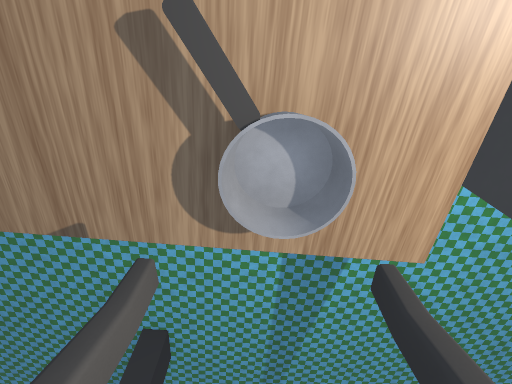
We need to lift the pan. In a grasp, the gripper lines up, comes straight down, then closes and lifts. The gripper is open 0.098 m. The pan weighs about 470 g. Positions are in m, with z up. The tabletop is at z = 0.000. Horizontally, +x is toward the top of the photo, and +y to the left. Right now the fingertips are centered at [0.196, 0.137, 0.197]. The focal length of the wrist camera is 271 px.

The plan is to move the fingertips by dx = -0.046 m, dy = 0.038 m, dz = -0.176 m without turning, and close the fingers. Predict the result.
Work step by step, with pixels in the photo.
Open fingertips: [184, 188] and [272, 190]
Their height above the table: 0.021 m
Way in: clear.
The fingers overlap it by 0.030 m from their tips.
Width at the pads: 0.012 m
Once gripped, the pads press on it about 20° from head-on.
Weight: about 470 g
Center of mass: [280, 164], 0.061 m horizontally from the middle of where it's gripped
That's more twist than the pads can resist.
Answer: It swings in the fingers, since they grip too far from its center of mass.
